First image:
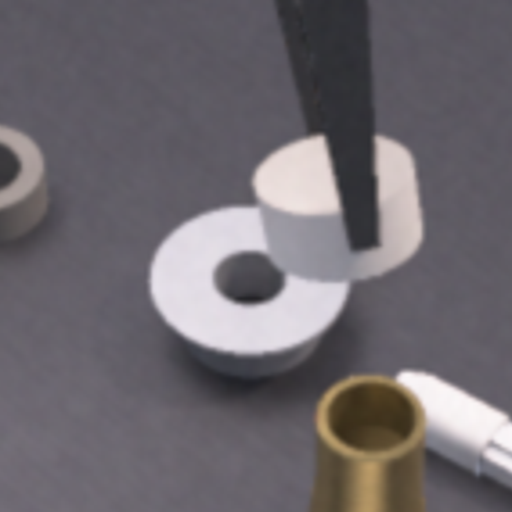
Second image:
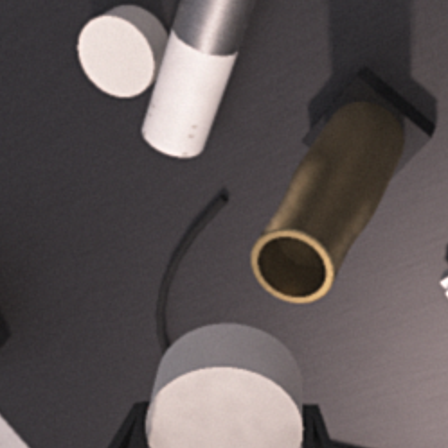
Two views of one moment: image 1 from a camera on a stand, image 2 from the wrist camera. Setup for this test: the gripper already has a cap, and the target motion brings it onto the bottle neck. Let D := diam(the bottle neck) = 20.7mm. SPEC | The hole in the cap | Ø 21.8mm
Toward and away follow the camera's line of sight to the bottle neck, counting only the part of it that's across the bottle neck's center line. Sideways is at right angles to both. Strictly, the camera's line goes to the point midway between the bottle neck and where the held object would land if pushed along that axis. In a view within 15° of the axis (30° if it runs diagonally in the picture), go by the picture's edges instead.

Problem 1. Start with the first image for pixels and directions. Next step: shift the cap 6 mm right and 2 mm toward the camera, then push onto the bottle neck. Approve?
No. Tilt the cap's back end 9° right and 16° toward the camera, pivoting on its leading end. Then make that move, and slide it straight on.
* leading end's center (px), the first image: (345, 240)
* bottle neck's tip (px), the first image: (371, 416)
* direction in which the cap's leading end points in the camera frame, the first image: [0.05, 0.78, 0.62]
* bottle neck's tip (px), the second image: (291, 267)
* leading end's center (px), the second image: (229, 383)
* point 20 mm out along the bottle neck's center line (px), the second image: (263, 316)
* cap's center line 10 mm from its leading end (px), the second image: (225, 418)
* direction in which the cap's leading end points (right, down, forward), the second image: [0.00, -0.46, 0.89]
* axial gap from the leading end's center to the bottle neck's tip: 47 mm
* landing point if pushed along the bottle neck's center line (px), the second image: (304, 251)
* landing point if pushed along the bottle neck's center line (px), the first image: (341, 408)

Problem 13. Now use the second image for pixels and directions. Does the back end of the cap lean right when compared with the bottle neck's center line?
yes

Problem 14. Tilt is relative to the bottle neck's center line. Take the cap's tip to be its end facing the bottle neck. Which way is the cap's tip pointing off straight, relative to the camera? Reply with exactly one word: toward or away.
away

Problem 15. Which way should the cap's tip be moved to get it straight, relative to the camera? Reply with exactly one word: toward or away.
toward
